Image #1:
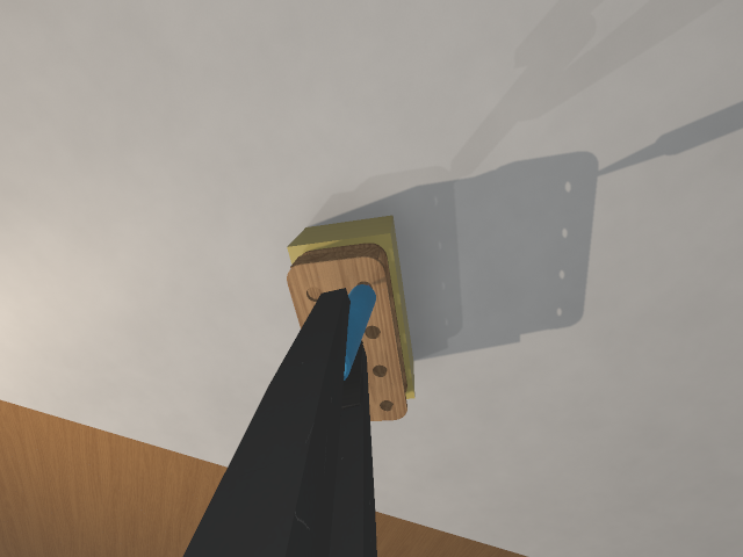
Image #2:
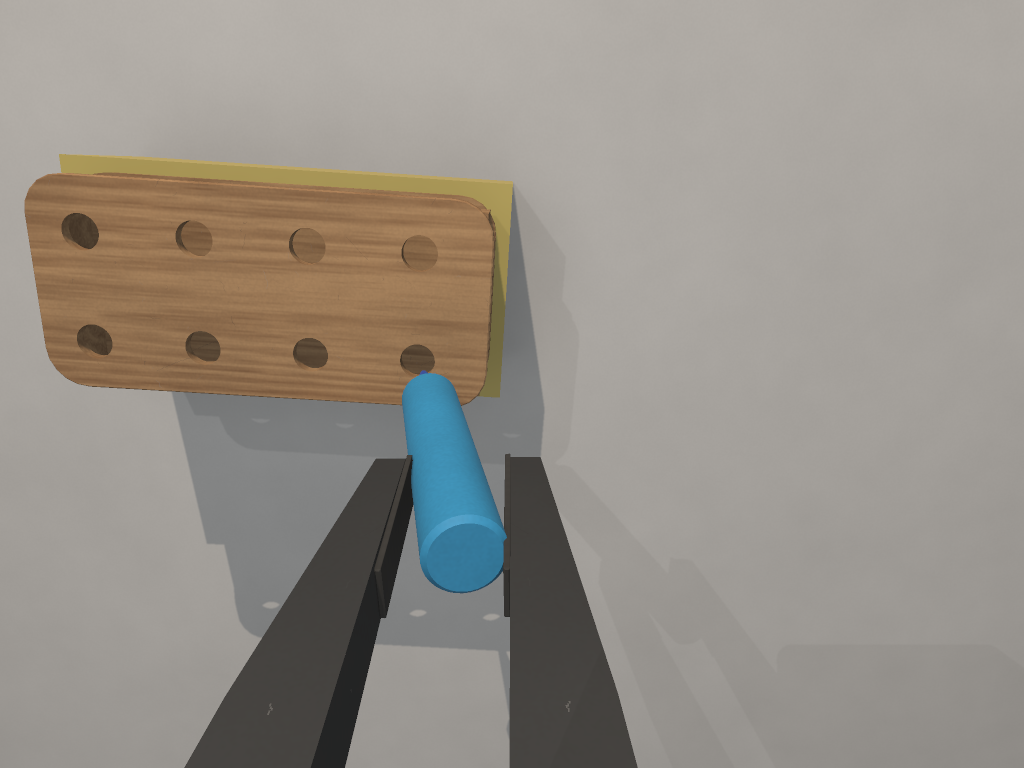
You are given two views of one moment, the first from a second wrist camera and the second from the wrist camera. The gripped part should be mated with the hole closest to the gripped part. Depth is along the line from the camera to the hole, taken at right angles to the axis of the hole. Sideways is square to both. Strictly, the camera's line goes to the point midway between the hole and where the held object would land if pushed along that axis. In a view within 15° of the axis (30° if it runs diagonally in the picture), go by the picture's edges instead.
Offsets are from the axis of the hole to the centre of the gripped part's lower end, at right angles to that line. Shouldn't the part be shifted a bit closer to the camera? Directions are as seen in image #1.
No
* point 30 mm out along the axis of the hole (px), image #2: [401, 393]
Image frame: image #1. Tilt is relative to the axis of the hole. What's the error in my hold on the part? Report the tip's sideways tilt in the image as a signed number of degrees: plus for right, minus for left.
4°
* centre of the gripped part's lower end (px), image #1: [368, 286]
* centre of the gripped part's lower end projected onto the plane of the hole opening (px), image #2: [424, 371]
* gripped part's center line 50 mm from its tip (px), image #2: [438, 439]
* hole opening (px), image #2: [417, 361]
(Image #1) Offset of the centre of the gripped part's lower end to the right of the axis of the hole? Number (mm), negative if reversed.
+2
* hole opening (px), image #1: [364, 288]
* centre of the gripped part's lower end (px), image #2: [423, 373]
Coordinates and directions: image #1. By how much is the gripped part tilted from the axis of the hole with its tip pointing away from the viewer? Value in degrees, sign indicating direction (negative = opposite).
+10
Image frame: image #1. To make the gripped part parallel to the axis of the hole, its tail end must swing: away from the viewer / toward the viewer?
away
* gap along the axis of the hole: 2 mm
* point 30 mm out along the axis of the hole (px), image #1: [357, 314]
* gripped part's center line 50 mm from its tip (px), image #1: [353, 314]
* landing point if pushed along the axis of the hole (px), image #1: [368, 285]
